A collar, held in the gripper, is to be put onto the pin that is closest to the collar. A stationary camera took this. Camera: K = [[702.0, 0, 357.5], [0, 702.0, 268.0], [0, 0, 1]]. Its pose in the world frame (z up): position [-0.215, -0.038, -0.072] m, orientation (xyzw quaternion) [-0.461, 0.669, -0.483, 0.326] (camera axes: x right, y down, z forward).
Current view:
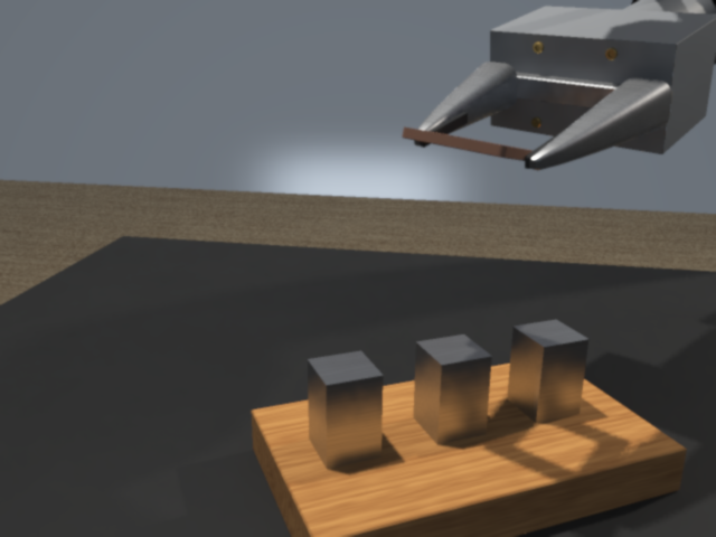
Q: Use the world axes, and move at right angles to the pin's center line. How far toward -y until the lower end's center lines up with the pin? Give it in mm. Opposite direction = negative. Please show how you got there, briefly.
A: Move to the right ≈ -5.7 mm, along [-0.51, -0.86, 0.00]
Move further from the camera ≈ 3.2 mm, along [0.86, -0.51, 0.00]
y: -5.7 × -0.86 + 3.2 × -0.51 = 3.3 mm
Answer: -3.3

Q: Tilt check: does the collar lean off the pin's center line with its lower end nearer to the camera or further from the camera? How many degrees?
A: Nearer, 8°

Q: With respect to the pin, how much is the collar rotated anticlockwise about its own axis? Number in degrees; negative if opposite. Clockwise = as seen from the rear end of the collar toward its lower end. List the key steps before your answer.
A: Across its lower end, its midline runs from [432, 142] to [531, 162]
Matched to the pin, that would run from [451, 145] to [512, 159]
So it's rolled about 28° anticlockwise
Answer: 28

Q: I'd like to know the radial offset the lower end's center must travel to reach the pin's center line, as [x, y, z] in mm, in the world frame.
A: [5.6, 3.3, 0.0]

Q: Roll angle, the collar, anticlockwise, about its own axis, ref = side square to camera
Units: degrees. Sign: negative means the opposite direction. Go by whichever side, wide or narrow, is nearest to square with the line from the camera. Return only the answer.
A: -30

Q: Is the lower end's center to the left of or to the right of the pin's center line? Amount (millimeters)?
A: Right, 5.7 mm

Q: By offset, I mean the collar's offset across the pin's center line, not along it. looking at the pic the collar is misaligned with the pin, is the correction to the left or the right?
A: to the left

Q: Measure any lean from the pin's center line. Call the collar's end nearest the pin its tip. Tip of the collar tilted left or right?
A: Left

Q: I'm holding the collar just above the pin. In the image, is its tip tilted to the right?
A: No

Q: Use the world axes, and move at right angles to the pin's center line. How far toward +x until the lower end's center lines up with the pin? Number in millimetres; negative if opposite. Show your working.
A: Move to the right ≈ -5.7 mm, along [-0.51, -0.86, 0.00]
Move further from the camera ≈ 3.2 mm, along [0.86, -0.51, 0.00]
x: -5.7 × -0.51 + 3.2 × 0.86 = 5.7 mm
Answer: 5.7

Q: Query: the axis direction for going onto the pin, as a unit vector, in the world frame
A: [0.00, 0.00, -1.00]

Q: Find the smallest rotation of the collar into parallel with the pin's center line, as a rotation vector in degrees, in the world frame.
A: [-11, -2, 0]

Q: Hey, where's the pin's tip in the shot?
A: [453, 348]

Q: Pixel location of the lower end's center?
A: [479, 151]

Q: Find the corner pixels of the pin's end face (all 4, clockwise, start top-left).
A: [416, 341], [463, 334], [492, 356], [441, 364]

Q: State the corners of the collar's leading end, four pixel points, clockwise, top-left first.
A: [399, 137], [461, 147], [557, 166], [502, 157]

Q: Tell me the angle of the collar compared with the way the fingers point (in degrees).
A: 65°

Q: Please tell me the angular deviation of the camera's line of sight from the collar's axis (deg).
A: 89°

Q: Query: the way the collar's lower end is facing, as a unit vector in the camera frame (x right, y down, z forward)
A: [-0.18, 0.96, 0.21]

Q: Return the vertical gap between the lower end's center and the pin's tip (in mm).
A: 85.0 mm

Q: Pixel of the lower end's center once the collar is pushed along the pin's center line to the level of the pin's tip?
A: [466, 353]
